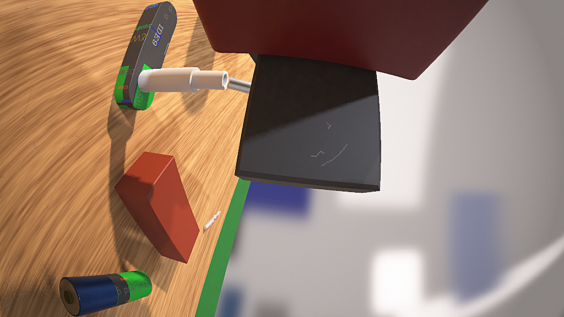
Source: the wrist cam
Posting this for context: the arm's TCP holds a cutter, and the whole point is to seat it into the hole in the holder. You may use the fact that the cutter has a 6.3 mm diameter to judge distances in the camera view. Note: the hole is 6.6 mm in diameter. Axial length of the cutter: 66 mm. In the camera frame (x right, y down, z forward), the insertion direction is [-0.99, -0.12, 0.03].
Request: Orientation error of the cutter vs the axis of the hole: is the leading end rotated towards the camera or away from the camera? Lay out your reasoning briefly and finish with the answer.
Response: If it were straight, the cutter would be seen about 72° from end-on
It's seen about 89° from end-on
Its rear end leans 89 - 72 = 17° away from the camera, so its leading end points towards the camera
So: towards
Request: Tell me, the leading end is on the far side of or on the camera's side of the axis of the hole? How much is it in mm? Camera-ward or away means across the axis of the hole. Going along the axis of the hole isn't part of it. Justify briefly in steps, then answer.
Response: Leading end at (228, 82), hole at (225, 80)
Gap along the axis ≈ 2.3 mm
Pushed straight in, it lands at (223, 82)
Its miss has a component of 1.4 px towards the camera
Scale that way ≈ 0.63 px/mm
Offset = 1.4 / 0.63 = 2.2 mm
So: 2.2 mm to the camera's side
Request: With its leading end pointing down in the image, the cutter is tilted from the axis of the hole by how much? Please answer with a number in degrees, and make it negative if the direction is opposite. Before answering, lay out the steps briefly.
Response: Leading end at (228, 82)
10 mm back along its center line: (246, 87)
If it were straight, that would be at (246, 83)
The difference has a component of 3.8 px down in the image
At about 1.93 px/mm, that's 3.8 / 1.93 = 2.0 mm
Its rear end leans asin(2.0 / 10) = 12° that way, so its leading end points up in the image
So: -12
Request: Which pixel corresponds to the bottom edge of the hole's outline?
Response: (224, 86)
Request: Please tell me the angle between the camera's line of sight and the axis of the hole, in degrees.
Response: 71
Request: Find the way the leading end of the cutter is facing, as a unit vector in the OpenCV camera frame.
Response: [-0.93, -0.21, -0.30]
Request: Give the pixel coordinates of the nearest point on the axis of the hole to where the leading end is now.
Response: (229, 80)
